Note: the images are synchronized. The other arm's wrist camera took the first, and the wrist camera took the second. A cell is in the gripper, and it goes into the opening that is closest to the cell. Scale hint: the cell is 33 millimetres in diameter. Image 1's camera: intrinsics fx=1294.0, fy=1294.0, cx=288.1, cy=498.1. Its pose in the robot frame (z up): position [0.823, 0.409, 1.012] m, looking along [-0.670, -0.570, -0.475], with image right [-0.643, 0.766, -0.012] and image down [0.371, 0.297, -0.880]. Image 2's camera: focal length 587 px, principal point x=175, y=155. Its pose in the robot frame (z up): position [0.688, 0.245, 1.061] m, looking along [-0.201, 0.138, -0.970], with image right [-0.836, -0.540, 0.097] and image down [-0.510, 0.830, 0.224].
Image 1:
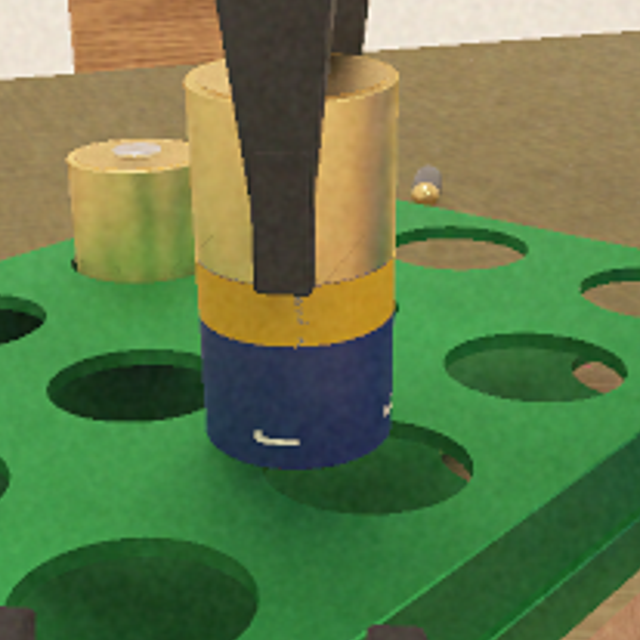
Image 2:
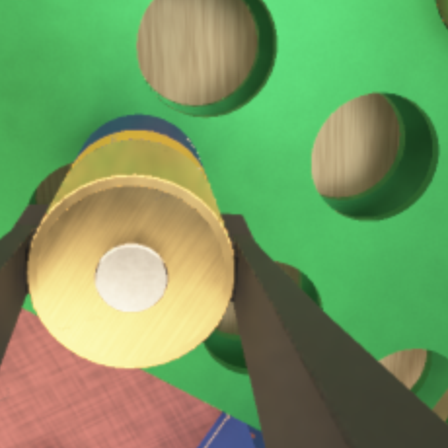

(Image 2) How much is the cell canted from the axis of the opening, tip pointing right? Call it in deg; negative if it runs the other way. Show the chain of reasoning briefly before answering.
Tip at x=139, y=176
50 mm back along its center line: x=133, y=250
If it were straight, that would be at x=149, y=250
The difference has a component of 15.8 px left
At about 5.67 px/mm, that's 15.8 / 5.67 = 2.8 mm
Its tail end leans asin(2.8 / 50) = 3° that way, so its tip points right
Answer: 3
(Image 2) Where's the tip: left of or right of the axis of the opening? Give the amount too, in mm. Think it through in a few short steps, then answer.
Tip at x=139, y=176, opening at x=94, y=225
Gap along the axis ≈ 1.0 mm
Pushed straight in, it lands at x=138, y=175
Its miss has a component of 44.8 px right
Scale that way ≈ 3.83 px/mm
Offset = 44.8 / 3.83 = 11.7 mm
Answer: right, 11.7 mm
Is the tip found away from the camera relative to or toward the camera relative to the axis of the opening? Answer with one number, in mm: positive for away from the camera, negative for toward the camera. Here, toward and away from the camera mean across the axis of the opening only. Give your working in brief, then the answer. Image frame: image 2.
Image 2: tip at x=139, y=176, opening at x=94, y=225
Image 1: tip at x=298, y=424, opening at x=367, y=463
Let g be the gap along the axis, d the offset away from image 2's camera, and s the offset to the right in image 2
s ≈ 11.7 mm
In image 2 it looks -13.4 mm out along the axis: 0.34 g + 0.94 d - 0.1 s = -13.4
In image 1 it looks 6.6 mm out along the axis: 0.89 g - 0.04 d + 0.45 s = 6.6
Solving: g = 0.9 mm, d = -13.3 mm
Answer: -13.3
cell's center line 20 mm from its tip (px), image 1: x=296, y=321
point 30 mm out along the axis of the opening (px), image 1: x=370, y=294
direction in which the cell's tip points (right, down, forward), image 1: [0.02, 0.85, 0.52]
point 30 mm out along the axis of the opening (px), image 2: x=88, y=272
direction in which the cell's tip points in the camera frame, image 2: [-0.04, -0.22, 0.97]
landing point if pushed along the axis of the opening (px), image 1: x=298, y=429
